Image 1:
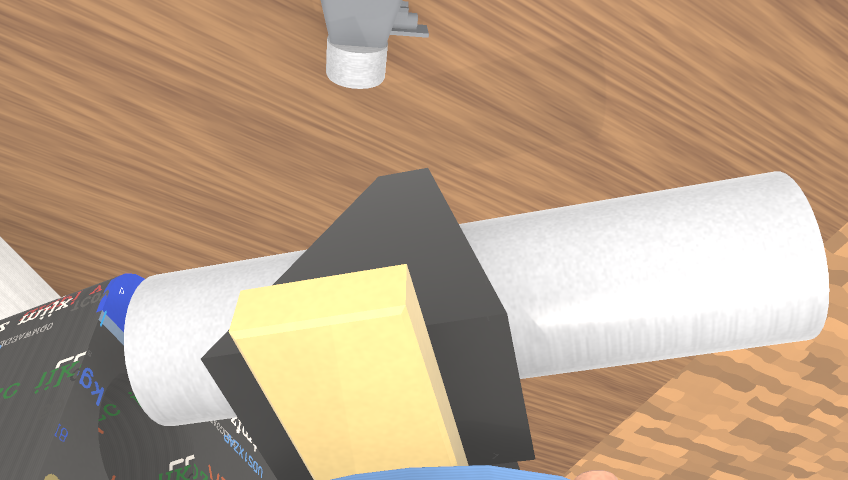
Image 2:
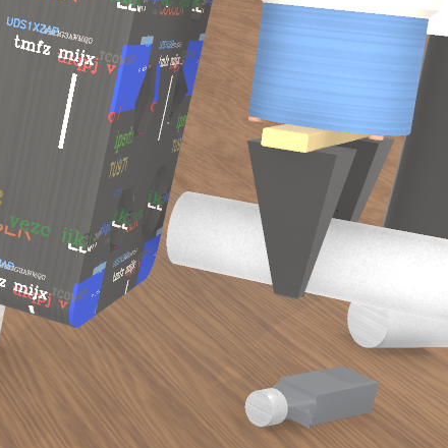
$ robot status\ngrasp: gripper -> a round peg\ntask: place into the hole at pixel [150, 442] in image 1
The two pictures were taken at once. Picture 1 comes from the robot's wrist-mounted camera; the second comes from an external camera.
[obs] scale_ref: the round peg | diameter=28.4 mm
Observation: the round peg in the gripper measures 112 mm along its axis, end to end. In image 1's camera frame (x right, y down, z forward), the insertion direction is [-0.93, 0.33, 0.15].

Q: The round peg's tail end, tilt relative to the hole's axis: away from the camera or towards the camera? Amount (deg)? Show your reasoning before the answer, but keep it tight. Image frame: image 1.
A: If it were straight, the round peg would be seen about 60° from end-on
It's seen about 61° from end-on
Its tail end leans 61 - 60 = 1° away from the camera, so its leading end points towards the camera
Final answer: away, 1°
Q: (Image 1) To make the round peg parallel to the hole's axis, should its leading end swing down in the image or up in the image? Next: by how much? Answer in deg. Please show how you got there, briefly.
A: Leading end at [167, 349]
50 mm back along its center line: [426, 309]
If it were straight, that would be at [414, 262]
The difference has a component of 48.6 px down in the image
At about 5.61 px/mm, that's 48.6 / 5.61 = 8.7 mm
Its tail end leans asin(8.7 / 50) = 10° that way, so its leading end points up in the image
Final answer: down, 10°
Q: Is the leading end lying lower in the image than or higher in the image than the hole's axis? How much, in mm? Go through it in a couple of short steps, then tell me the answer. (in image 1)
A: Leading end at [167, 349], hole at [150, 442]
Gap along the axis ≈ 9.6 mm
Pushed straight in, it lands at [123, 364]
Its miss has a component of 82.5 px up in the image
Scale that way ≈ 5.27 px/mm
Offset = 82.5 / 5.27 = 15.7 mm
Final answer: higher, 15.7 mm
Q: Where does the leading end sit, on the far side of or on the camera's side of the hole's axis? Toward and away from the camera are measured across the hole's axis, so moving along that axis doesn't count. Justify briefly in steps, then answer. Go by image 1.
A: Image 1: leading end at [167, 349], hole at [150, 442]
Image 2: leading end at [181, 227], hole at [155, 201]
Let g be the gap along the axis, d the offset away from image 1's camera, and s the offset downward in image 1
s ≈ -15.6 mm
In image 1 it looks 6.8 mm out along the axis: 0.84 g + 0.55 d + 0.03 s = 6.8
In image 2 it looks 6.9 mm across the axis (down is positive): 0.86 d - 0.52 s = 6.9
Solving: g = 9.6 mm, d = -1.4 mm
Final answer: camera's side
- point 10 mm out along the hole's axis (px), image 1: [197, 427]
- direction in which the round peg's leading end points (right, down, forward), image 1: [-0.98, 0.16, 0.13]
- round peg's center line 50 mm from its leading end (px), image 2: [307, 253]
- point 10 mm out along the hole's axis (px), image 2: [180, 208]
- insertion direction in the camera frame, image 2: [-0.91, -0.25, 0.32]
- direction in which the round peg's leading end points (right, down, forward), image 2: [-0.86, -0.18, 0.47]
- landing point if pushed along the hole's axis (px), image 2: [158, 221]
